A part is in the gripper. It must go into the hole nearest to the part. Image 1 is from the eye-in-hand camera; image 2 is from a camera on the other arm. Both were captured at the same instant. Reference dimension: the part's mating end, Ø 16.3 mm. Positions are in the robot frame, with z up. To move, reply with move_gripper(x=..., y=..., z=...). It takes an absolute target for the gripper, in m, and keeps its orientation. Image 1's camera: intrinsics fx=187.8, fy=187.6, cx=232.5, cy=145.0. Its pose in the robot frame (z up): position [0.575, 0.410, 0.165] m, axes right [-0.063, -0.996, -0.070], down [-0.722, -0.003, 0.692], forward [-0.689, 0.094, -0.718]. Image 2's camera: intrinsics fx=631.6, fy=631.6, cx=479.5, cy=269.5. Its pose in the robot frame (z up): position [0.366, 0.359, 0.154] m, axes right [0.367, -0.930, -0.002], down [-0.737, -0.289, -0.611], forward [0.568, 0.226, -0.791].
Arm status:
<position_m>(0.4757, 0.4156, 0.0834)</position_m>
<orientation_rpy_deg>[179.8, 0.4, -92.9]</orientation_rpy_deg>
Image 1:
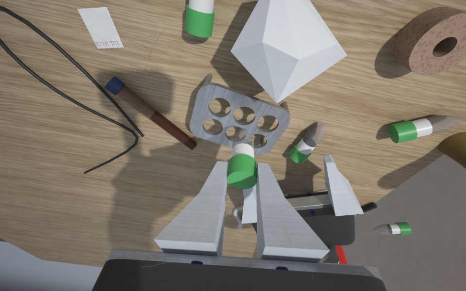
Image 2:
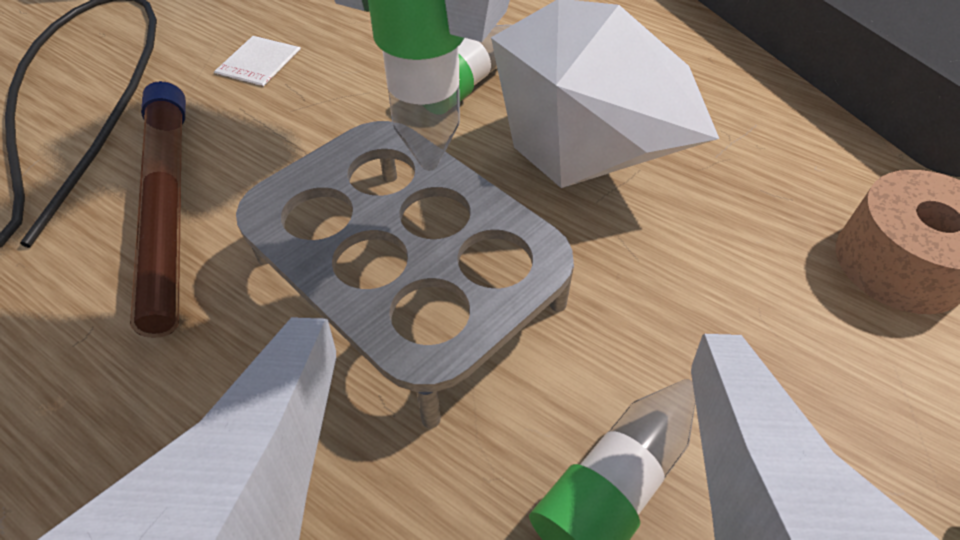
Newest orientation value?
[179.8, 0.4, -92.9]
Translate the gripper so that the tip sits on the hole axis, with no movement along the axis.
move_gripper(x=0.4765, y=0.4156, z=0.0834)
